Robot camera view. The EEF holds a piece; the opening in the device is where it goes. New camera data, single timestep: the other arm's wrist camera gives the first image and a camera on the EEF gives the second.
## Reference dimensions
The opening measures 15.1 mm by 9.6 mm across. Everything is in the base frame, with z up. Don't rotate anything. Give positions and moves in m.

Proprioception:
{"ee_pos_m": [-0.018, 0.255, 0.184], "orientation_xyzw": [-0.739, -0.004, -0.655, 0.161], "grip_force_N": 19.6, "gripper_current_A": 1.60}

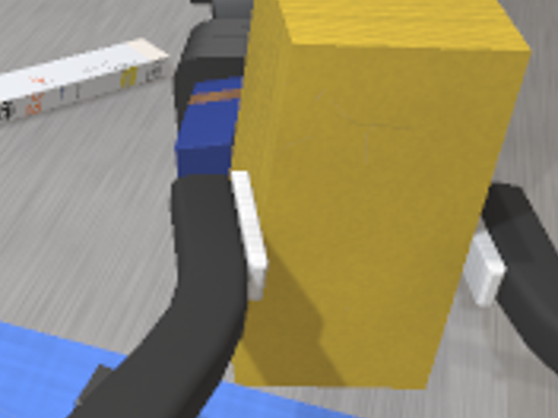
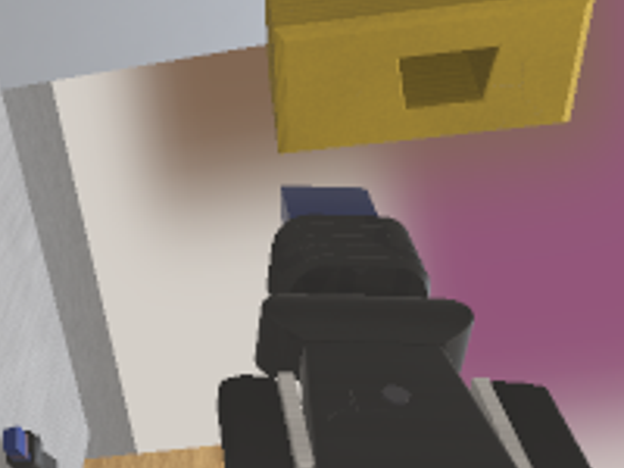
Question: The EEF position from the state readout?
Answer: [-0.018, 0.255, 0.184]
